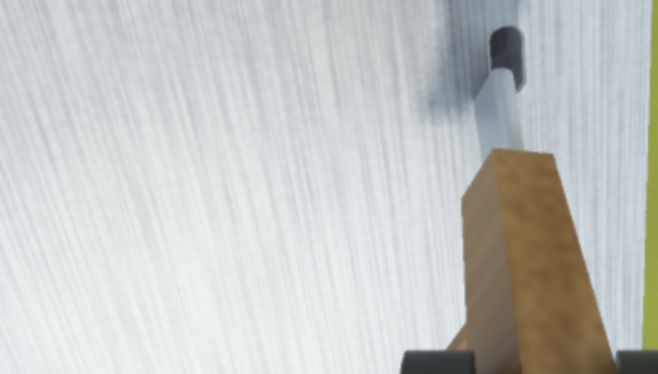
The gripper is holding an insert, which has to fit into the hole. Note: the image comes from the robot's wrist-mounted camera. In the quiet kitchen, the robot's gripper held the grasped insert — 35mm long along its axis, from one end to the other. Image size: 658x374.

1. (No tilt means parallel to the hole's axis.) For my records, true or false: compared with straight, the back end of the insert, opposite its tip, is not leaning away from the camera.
False
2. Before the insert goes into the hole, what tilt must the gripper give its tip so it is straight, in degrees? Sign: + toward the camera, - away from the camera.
-15°
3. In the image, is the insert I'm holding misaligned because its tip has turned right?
Yes
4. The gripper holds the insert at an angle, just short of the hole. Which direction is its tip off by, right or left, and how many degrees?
Right, 11 degrees
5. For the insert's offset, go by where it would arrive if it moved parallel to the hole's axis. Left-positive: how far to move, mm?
-2.0 mm
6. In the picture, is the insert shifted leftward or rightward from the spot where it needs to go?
It's shifted leftward.
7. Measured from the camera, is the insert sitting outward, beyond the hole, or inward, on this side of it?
Outward
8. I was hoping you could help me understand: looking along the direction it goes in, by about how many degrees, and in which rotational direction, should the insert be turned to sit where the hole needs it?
20° counterclockwise
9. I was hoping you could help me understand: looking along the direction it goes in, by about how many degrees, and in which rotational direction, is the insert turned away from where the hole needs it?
20° clockwise
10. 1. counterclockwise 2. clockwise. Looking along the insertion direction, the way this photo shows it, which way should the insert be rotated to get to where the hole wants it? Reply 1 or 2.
1
